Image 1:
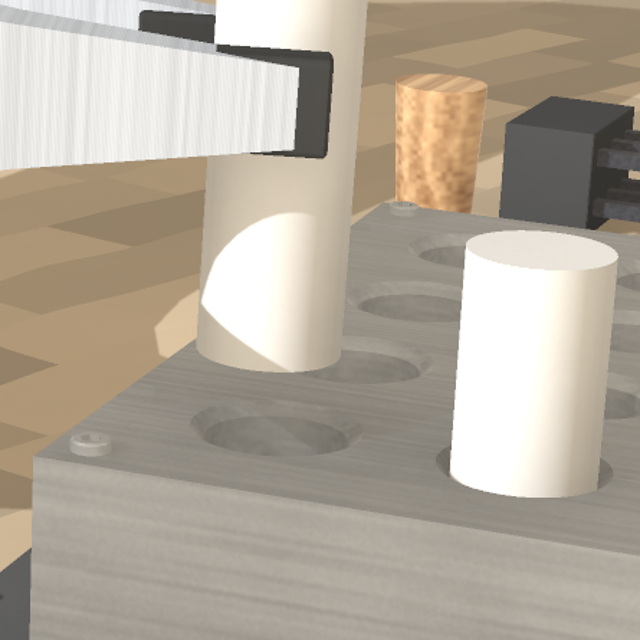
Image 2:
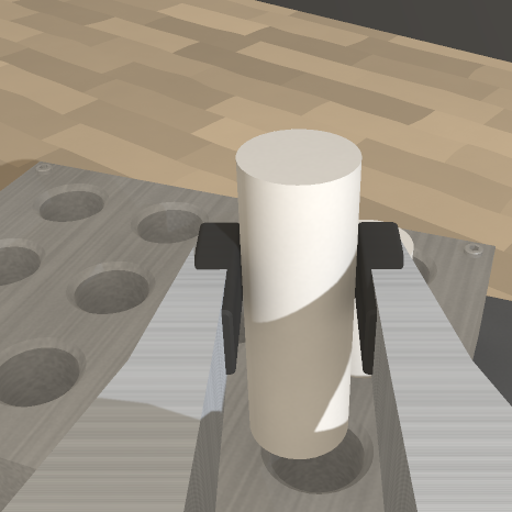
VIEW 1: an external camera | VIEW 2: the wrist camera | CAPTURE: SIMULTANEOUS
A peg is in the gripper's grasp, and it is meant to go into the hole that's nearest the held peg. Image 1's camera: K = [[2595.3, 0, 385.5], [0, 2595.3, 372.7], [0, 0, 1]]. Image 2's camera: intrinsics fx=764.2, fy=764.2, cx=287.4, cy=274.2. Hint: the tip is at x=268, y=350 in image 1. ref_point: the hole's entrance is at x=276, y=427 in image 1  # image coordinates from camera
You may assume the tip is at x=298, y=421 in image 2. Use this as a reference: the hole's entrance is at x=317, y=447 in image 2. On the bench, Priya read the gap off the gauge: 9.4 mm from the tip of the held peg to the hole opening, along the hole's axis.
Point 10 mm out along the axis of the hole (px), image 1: x=280, y=355
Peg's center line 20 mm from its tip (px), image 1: x=278, y=204
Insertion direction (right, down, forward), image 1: [-0.06, 0.95, 0.30]
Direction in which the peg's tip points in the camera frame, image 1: [-0.08, 0.95, 0.29]
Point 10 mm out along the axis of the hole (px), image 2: x=318, y=413
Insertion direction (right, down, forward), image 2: [0.00, 0.81, 0.59]
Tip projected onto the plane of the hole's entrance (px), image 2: x=298, y=453
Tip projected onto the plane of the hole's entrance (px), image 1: x=265, y=417
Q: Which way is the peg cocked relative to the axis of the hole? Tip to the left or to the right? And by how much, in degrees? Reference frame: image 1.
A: Left, 1°
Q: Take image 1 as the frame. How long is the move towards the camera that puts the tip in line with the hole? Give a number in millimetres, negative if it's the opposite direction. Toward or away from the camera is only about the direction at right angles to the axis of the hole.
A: +4
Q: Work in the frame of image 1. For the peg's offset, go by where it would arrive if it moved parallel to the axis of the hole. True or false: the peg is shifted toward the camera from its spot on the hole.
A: False
